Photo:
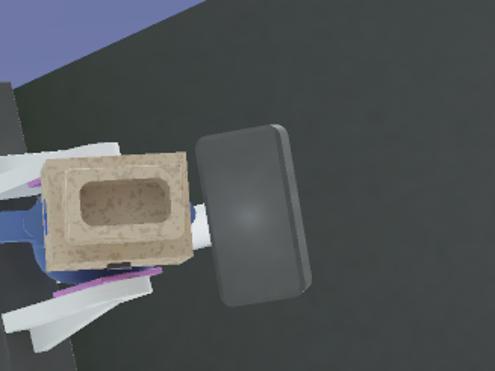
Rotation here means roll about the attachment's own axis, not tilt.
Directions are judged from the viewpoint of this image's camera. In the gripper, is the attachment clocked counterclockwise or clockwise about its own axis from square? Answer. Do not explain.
Clockwise

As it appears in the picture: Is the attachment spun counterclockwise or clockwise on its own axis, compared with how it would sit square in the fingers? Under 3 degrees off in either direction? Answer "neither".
Clockwise

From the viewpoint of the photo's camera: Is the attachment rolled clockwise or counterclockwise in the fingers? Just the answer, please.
Clockwise
